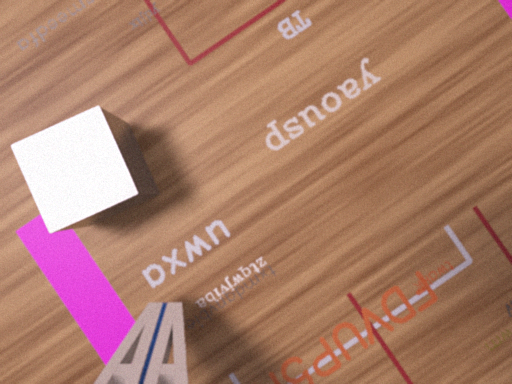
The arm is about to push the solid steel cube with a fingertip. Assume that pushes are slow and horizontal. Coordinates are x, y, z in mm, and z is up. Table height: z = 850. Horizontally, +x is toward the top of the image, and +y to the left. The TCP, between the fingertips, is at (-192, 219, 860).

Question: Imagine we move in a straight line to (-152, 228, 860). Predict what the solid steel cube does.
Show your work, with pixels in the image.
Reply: The push goes from (166, 308) to (135, 176).
In the image, it goes mostly up.
The center of mass is at (93, 172).
The push's line passes right of the center of mass.
Pushing up, right of the center of mass, turns it counterclockwise.
Answer: It slides, and turns counterclockwise by about 20° (seen from above).
